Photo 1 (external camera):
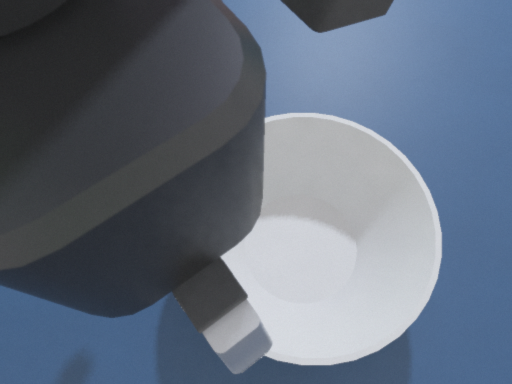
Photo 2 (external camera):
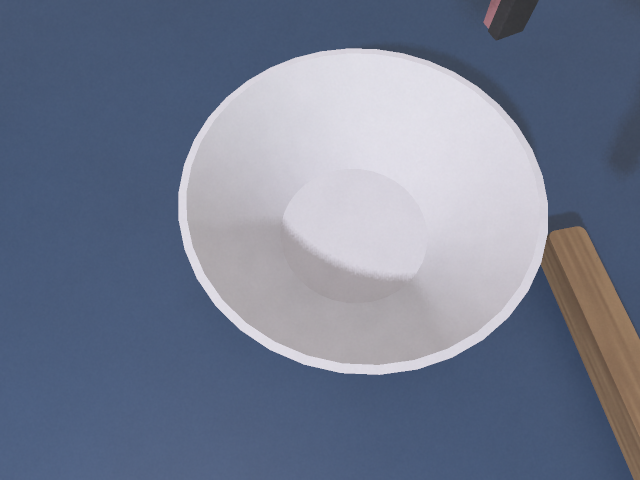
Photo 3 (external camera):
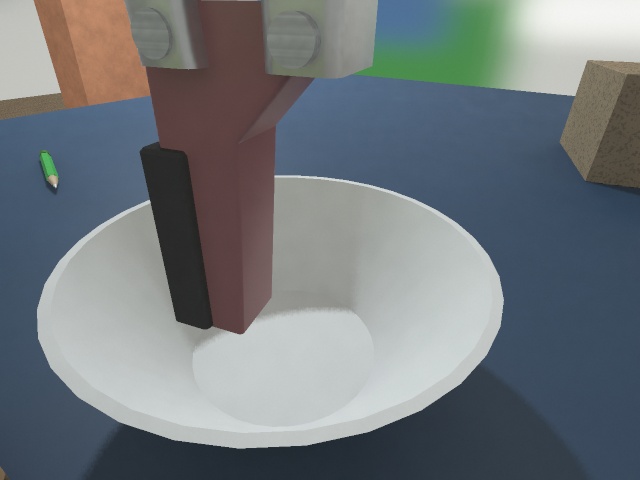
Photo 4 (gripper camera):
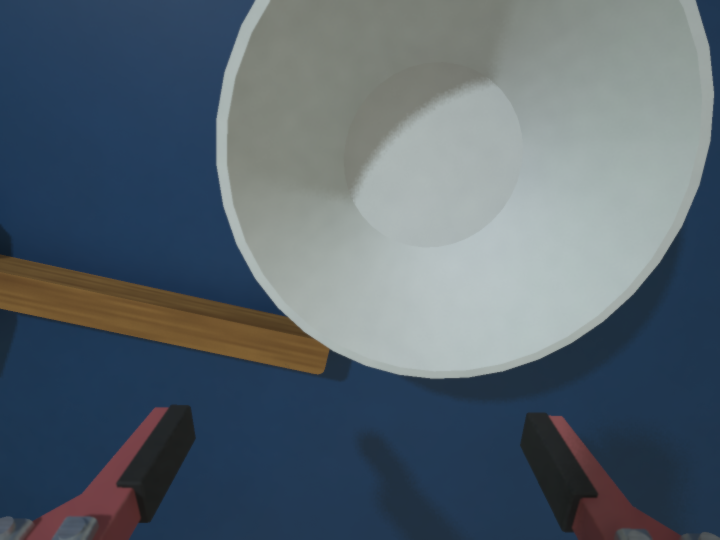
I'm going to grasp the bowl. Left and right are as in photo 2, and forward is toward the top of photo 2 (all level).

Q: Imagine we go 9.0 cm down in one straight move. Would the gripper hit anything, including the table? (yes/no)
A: yes
